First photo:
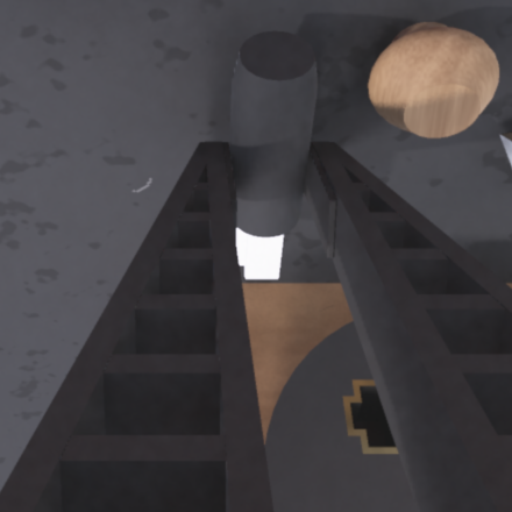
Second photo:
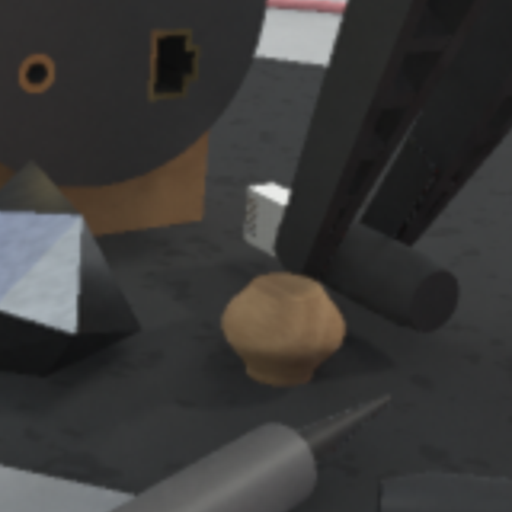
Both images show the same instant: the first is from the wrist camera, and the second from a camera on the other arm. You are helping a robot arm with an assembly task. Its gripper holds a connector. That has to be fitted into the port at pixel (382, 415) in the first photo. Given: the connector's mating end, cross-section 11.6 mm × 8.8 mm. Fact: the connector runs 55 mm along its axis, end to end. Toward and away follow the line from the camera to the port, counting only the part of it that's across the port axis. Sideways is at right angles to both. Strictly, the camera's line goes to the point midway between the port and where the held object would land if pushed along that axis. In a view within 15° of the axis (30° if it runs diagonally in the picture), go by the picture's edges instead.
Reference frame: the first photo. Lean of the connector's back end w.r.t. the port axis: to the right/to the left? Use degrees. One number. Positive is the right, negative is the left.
0
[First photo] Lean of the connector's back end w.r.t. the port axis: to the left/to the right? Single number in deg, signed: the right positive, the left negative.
0
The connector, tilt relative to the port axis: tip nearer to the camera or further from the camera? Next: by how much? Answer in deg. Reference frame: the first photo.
Further, 1°
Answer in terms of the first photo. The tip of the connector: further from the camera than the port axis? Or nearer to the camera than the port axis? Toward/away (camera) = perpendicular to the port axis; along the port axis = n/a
Further
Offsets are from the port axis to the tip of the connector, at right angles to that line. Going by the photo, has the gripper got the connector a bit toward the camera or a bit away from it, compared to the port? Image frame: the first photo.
A bit away from the camera, 25 mm.
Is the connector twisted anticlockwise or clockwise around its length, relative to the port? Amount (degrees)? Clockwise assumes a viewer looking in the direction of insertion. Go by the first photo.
0°
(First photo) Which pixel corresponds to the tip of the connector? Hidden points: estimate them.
(260, 255)
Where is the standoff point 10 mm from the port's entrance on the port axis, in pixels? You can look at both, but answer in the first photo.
(391, 390)
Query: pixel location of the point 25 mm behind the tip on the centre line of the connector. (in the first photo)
(266, 176)
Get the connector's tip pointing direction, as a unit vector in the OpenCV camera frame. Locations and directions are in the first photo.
[0.01, 0.69, 0.72]
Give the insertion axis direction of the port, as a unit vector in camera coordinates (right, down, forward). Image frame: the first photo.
[0.00, 0.70, 0.71]
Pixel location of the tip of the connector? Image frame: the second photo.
(258, 211)
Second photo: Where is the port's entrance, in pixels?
(170, 64)
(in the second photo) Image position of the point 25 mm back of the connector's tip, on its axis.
(332, 249)
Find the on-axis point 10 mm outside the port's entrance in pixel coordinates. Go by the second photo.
(197, 76)
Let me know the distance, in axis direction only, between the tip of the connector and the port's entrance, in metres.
0.006 m
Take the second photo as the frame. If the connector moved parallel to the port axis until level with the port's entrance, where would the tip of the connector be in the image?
(243, 203)
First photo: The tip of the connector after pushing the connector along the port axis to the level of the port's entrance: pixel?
(258, 271)
